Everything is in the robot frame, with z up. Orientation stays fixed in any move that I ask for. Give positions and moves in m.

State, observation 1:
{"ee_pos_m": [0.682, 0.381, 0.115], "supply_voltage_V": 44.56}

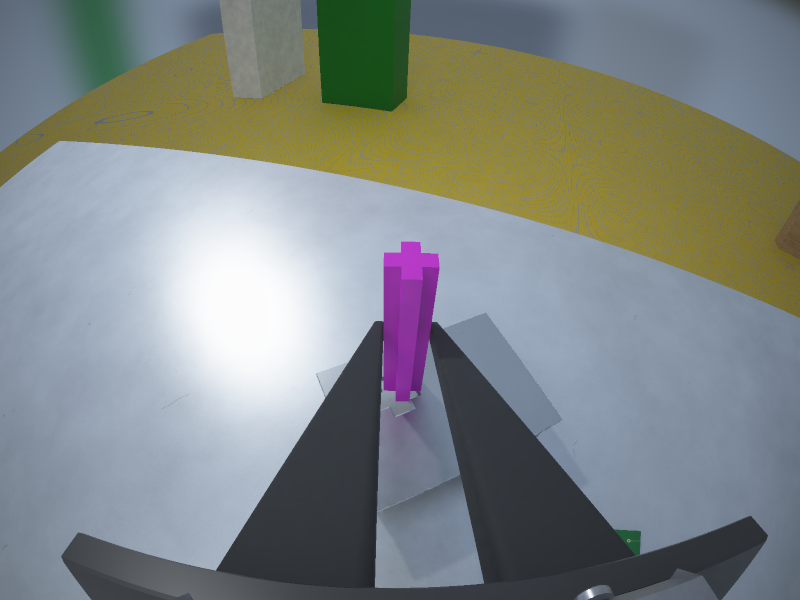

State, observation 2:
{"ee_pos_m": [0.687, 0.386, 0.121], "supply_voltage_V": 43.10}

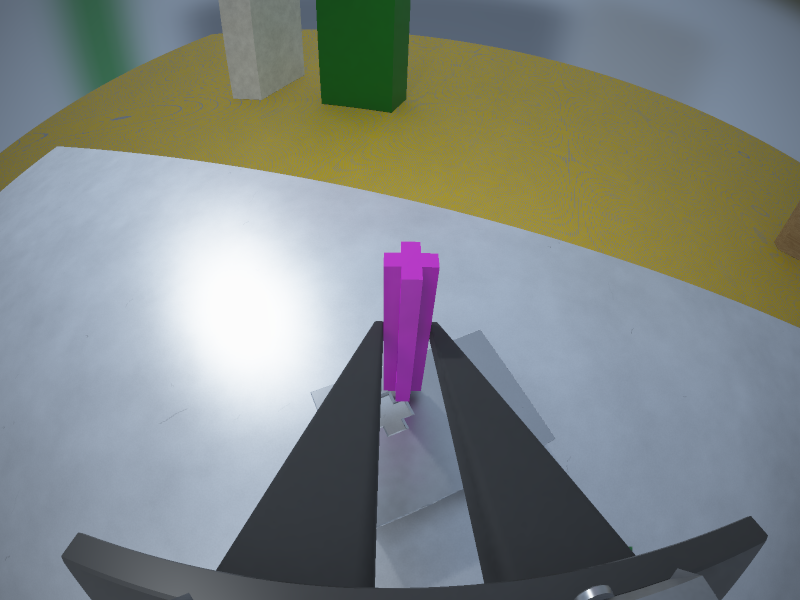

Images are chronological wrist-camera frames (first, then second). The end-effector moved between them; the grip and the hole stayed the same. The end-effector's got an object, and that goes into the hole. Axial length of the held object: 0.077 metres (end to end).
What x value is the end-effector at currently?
0.687
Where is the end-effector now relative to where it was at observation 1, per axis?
[0.005, 0.005, 0.006]
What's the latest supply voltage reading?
43.10 V
